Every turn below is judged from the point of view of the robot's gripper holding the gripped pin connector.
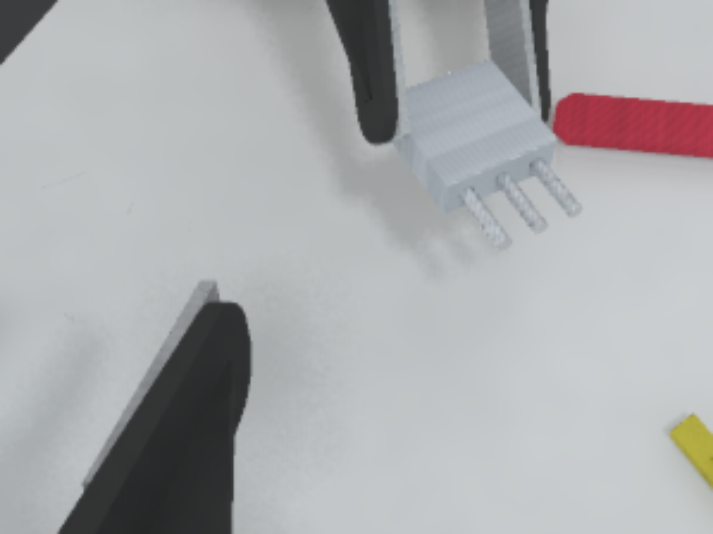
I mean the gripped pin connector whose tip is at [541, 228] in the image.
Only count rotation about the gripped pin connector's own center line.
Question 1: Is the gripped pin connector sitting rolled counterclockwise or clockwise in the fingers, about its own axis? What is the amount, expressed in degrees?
13° clockwise
